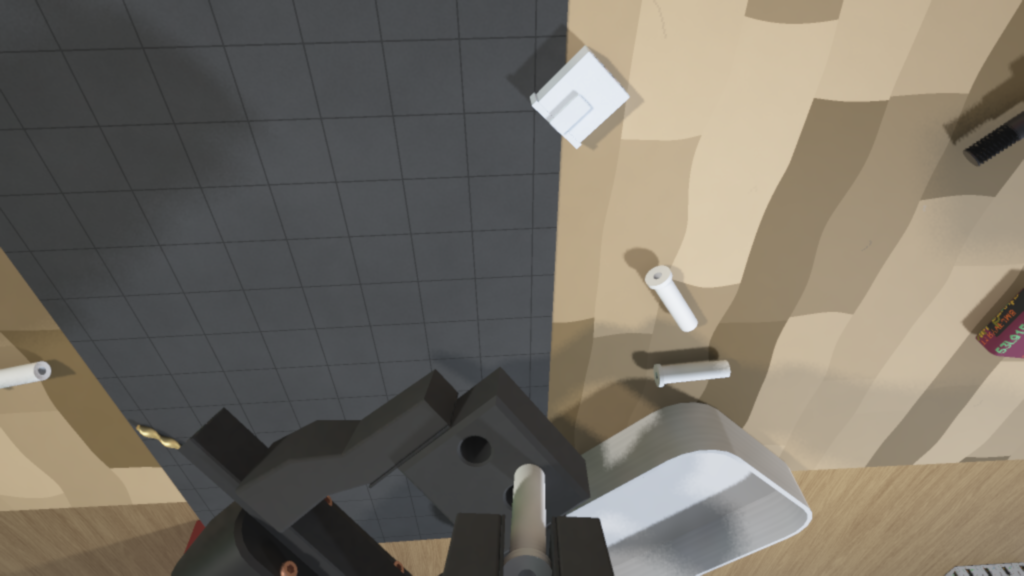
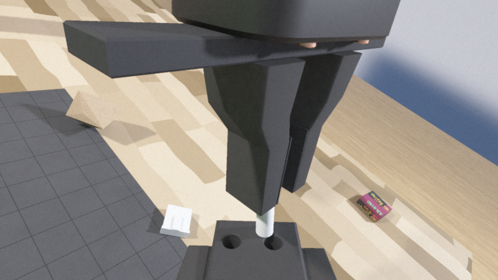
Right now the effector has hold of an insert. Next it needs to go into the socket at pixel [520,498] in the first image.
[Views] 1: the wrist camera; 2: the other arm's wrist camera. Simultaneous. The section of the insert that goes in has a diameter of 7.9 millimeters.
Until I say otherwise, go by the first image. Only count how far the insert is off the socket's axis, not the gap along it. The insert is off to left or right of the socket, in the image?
Right
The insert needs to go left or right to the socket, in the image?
Left
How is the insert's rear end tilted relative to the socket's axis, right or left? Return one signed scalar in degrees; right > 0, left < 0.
0
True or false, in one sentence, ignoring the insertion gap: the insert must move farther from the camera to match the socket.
True, it must move farther from the camera.
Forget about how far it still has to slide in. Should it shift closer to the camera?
No
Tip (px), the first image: (529, 477)
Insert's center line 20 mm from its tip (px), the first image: (528, 530)
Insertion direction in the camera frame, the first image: [0.04, -0.29, 0.96]
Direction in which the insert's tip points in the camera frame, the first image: [0.04, -0.27, 0.96]
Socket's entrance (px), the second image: (273, 241)
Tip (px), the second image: (264, 231)
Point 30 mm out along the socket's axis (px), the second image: (277, 184)
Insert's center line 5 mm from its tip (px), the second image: (264, 222)
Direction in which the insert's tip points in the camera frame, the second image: [-0.01, 0.91, 0.41]
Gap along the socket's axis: 0.2 mm
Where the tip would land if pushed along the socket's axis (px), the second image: (264, 231)
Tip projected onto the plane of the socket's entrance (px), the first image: (529, 476)
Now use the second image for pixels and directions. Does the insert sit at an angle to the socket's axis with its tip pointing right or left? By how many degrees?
1° right
